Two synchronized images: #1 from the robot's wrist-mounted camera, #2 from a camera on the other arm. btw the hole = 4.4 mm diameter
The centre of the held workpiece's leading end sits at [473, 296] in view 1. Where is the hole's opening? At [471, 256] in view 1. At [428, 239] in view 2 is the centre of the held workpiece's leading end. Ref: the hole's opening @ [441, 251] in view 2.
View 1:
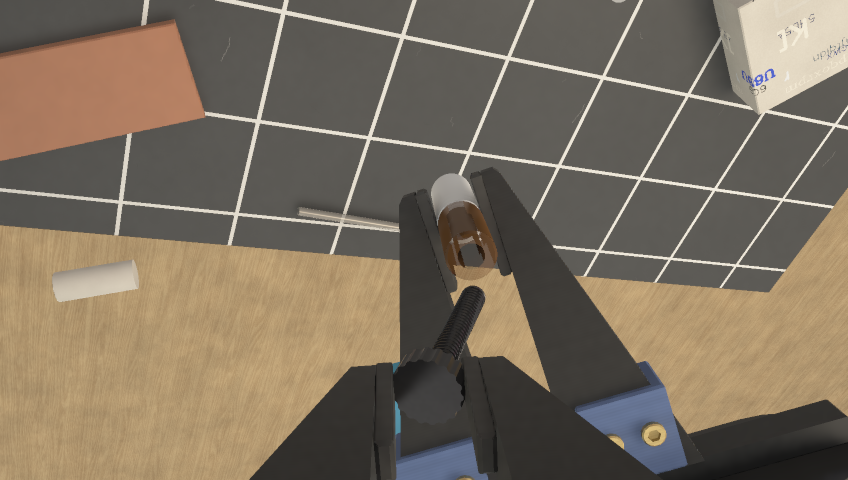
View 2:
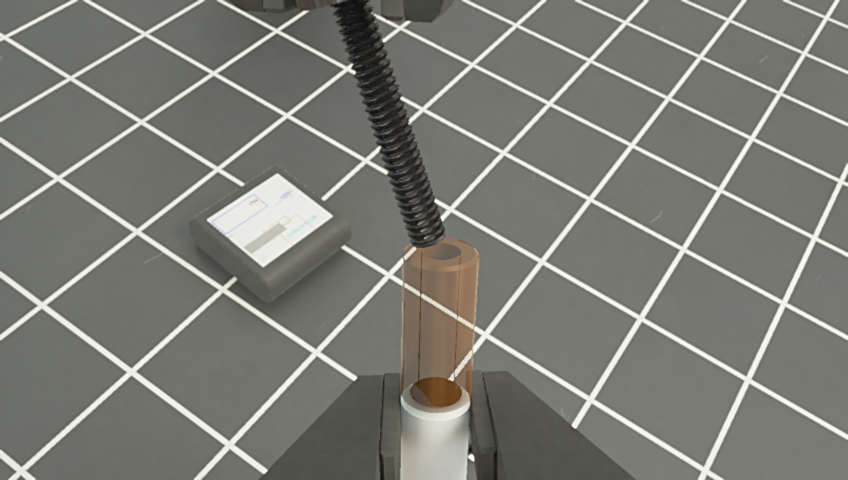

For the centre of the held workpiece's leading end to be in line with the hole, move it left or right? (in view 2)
Right
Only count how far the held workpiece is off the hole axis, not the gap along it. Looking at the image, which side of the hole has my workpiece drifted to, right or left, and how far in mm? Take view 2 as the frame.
Left, 1.3 mm
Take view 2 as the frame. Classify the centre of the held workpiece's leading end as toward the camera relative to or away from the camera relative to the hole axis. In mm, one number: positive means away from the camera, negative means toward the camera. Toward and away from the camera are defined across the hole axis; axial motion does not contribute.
-5.2
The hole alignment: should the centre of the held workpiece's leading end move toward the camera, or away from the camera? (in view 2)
Away
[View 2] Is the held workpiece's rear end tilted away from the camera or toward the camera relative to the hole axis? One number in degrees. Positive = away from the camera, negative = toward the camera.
+0.6
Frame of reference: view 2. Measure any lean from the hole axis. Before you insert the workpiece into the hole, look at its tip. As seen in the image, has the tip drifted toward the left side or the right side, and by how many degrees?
The right side, 18.4 degrees
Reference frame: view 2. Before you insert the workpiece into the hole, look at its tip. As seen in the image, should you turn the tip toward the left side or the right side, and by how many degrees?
The left side, 18.4 degrees
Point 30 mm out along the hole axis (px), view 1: [495, 332]
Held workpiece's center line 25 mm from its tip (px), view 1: [434, 377]
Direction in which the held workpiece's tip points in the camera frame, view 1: [0.26, -0.36, 0.89]
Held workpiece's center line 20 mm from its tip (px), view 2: [367, 53]
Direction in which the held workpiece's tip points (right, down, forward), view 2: [0.29, 0.87, 0.39]
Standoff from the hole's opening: 3.8 mm
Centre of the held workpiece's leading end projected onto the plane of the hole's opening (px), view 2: [428, 272]
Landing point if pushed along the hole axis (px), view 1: [471, 287]
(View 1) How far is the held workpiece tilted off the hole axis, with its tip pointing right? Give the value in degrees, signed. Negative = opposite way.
+18.4
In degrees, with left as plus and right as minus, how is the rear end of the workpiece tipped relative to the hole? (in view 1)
+18.4°
